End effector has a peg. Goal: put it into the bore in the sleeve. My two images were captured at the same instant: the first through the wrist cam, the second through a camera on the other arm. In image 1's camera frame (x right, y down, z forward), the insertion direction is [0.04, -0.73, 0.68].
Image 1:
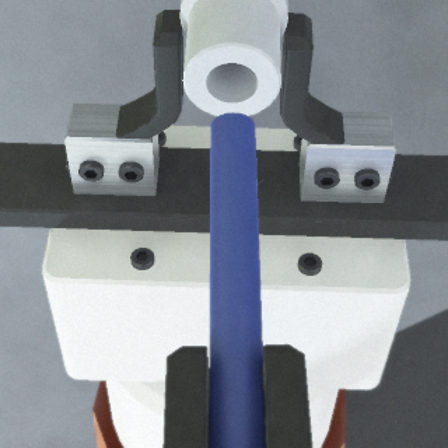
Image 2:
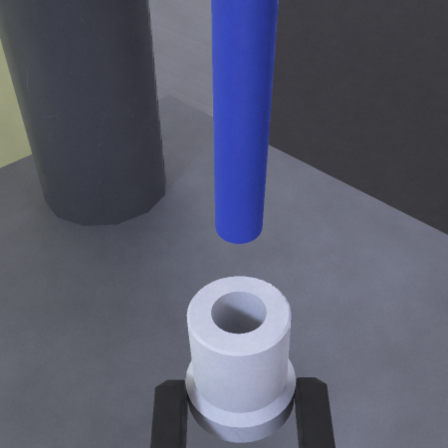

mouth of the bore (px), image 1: (232, 83)
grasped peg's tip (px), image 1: (232, 127)
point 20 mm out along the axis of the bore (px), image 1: (229, 175)
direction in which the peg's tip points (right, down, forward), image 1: [0.00, -0.81, 0.59]
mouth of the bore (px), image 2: (238, 311)
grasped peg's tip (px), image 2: (238, 225)
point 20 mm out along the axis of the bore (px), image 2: (236, 209)
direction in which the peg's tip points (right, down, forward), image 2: [0.01, 0.62, 0.79]
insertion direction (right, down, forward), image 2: [0.04, 0.70, 0.71]
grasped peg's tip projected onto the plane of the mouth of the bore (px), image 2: (240, 293)
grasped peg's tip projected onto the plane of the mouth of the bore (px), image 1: (234, 65)

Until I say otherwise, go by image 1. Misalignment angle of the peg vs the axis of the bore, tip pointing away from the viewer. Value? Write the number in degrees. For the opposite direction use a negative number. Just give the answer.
-7

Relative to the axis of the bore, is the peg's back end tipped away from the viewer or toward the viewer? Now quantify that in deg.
7° away

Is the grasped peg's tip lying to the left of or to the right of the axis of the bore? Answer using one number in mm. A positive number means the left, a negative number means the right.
-0.3

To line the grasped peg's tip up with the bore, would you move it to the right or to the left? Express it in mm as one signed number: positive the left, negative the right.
0.3

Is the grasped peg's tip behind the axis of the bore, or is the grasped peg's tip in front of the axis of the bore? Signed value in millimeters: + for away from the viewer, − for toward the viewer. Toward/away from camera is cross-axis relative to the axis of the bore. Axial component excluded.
-3.7

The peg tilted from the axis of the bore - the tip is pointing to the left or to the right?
left

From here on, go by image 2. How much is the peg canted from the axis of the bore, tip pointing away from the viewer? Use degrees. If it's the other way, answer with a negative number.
7
